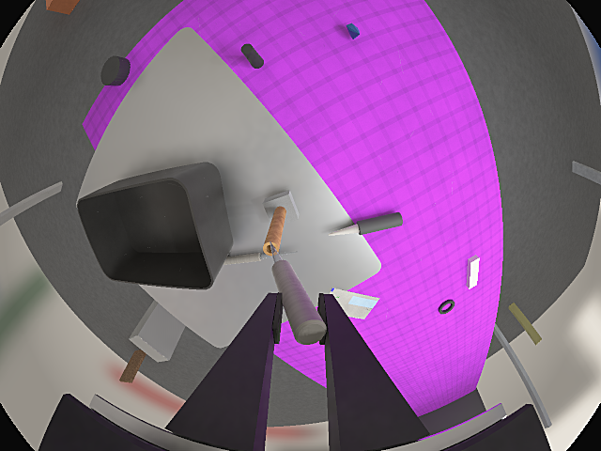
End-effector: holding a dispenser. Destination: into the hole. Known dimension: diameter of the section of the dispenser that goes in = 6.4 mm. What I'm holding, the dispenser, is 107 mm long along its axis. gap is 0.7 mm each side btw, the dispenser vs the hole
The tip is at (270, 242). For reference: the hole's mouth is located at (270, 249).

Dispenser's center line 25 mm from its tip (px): (274, 253)
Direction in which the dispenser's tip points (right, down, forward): [-0.25, -0.21, 0.95]
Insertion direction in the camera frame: [0.01, -0.43, 0.90]
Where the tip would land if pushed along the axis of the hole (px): (270, 240)

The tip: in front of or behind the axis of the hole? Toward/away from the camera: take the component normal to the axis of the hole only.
In front

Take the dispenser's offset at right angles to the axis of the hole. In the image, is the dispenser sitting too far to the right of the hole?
No

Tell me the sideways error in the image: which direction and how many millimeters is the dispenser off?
Left, 1.7 mm

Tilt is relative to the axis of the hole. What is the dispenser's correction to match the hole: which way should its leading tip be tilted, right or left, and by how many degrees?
Right, 11 degrees

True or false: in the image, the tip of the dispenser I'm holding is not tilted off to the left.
False

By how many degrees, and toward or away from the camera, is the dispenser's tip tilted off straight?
17 degrees, away from the camera.

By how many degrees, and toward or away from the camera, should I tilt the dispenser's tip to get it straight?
17 degrees, toward the camera.
